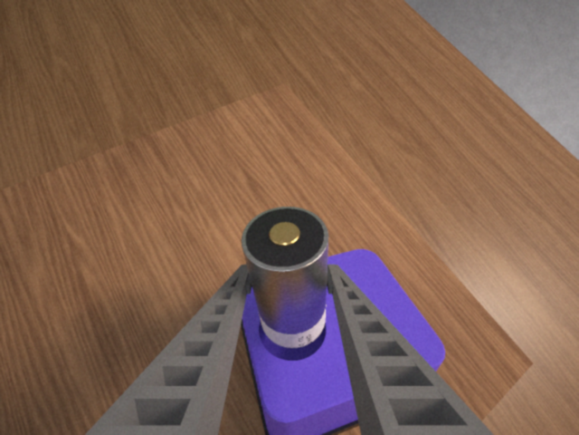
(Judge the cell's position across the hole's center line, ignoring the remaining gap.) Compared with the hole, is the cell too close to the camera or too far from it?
Too far

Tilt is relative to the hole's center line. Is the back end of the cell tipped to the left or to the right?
left

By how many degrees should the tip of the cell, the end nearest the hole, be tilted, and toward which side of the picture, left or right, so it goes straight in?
3° to the left

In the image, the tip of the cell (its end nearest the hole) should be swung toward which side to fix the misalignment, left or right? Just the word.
left

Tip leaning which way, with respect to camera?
Away from the camera.

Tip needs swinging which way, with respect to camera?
Toward the camera.
